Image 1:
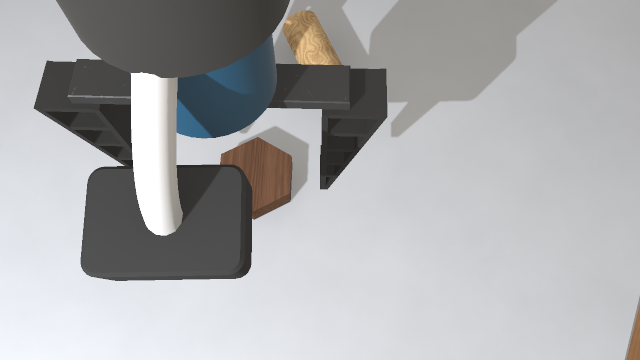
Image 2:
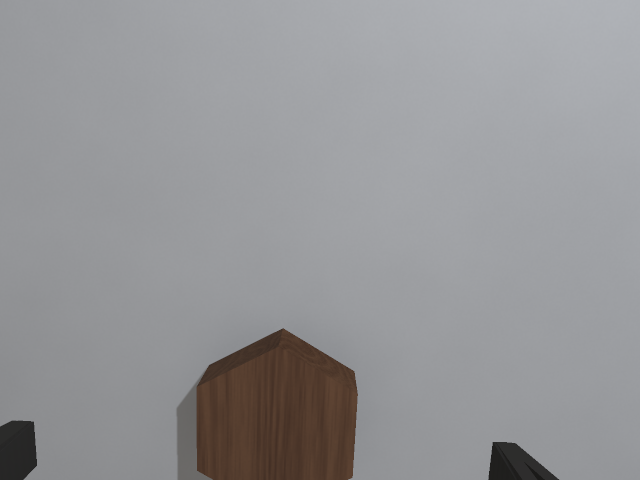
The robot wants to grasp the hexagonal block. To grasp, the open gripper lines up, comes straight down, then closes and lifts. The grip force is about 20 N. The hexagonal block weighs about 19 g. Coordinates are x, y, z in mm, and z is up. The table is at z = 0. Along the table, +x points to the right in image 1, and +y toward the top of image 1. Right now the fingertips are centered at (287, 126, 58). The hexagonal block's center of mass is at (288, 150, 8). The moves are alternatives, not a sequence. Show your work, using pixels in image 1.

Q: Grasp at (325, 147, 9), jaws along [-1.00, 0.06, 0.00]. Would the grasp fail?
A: Open fingertips: (241, 176) and (374, 184)
Their height above the table: 9 mm
Way in: a finger hits the hexagonal block at (239, 179).
Answer: Yes

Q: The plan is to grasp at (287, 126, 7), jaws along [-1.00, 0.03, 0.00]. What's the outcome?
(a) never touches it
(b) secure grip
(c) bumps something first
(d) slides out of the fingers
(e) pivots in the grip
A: Open fingertips: (183, 208) and (319, 211)
Their height above the table: 7 mm
Way in: clear.
The fingers overlap it by 8 mm from their tips.
They meet a corner or a slope.
That's too steep for friction to hold.
Answer: d

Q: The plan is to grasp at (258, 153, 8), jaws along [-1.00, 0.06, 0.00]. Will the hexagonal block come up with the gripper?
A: Open fingertips: (146, 169) and (278, 177)
Their height above the table: 8 mm
Way in: a finger hits the hexagonal block at (278, 166).
Answer: No.
